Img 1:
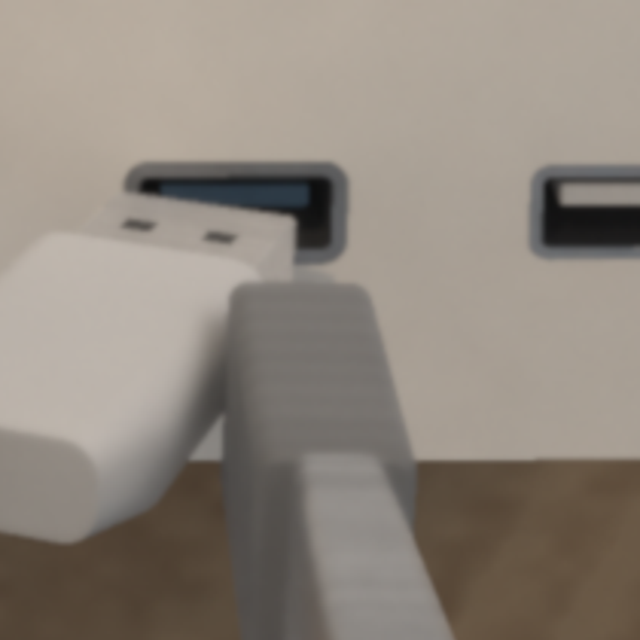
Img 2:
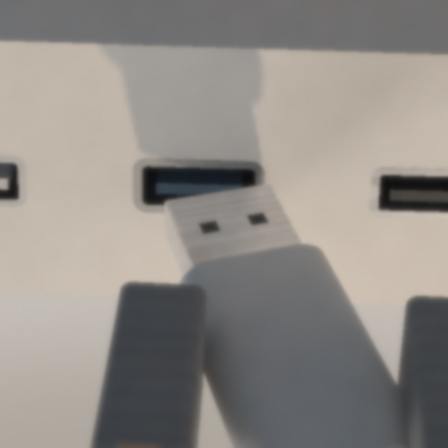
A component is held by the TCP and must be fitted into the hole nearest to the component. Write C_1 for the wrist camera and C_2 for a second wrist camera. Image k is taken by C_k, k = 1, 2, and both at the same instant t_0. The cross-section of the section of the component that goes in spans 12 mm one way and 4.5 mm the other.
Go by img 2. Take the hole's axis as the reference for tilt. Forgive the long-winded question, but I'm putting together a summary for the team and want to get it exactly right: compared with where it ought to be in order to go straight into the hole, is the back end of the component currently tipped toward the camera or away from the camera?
Away
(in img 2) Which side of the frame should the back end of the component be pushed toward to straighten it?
Left
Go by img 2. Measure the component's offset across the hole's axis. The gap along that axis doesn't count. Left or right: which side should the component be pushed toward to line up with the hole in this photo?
left
